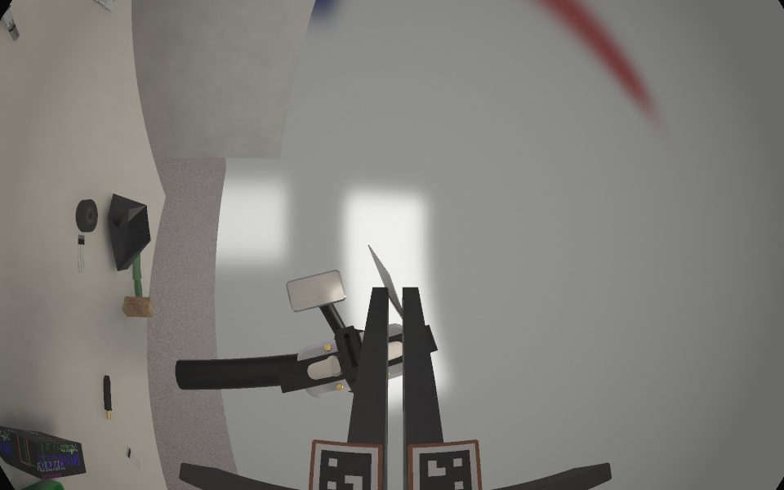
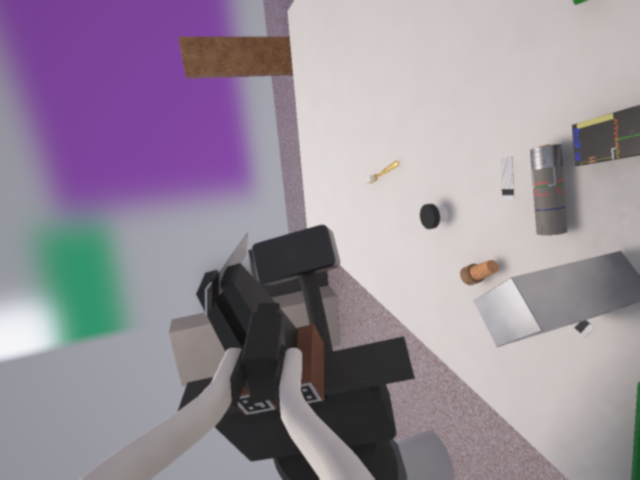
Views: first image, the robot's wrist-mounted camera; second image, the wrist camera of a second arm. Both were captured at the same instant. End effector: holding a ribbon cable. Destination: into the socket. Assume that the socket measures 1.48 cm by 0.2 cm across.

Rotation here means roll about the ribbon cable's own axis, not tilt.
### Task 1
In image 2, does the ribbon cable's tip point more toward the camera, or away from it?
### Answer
Toward
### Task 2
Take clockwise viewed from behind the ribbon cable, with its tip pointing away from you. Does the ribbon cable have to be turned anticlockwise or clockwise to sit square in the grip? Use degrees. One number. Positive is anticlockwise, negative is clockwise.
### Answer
-30
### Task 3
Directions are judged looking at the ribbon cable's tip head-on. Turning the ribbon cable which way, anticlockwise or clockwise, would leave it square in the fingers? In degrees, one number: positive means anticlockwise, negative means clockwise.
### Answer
30
